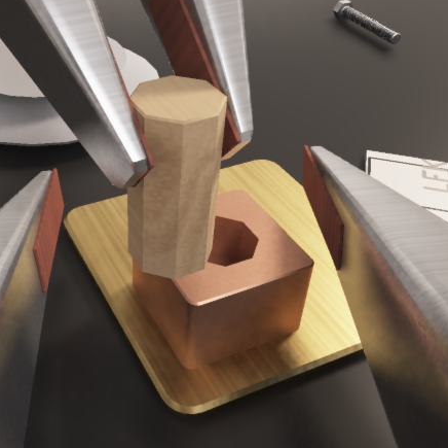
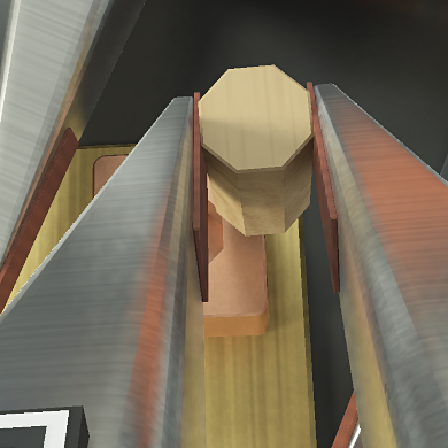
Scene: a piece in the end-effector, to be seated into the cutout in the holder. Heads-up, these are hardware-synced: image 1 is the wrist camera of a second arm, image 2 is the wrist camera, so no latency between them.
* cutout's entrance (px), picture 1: (219, 239)
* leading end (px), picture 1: (169, 251)
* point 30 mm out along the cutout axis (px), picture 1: (233, 116)
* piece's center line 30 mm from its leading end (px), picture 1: (176, 116)
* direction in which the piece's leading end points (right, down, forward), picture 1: [0.01, 0.80, 0.60]
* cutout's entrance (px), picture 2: (177, 232)
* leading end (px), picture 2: (261, 190)
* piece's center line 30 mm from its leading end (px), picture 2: (256, 126)
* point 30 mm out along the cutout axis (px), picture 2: (156, 178)
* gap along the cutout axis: 6.0 mm
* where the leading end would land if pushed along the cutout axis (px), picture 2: (262, 200)
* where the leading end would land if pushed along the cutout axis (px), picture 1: (168, 273)
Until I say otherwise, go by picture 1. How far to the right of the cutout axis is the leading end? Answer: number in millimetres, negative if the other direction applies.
-9.9
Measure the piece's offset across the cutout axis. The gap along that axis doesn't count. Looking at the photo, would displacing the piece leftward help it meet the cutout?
No
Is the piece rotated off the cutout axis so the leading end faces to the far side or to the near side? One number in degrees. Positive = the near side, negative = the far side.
0
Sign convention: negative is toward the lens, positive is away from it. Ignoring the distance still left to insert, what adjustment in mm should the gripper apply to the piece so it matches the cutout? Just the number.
11.8
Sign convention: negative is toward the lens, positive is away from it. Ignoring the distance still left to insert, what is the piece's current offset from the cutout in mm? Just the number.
-11.8
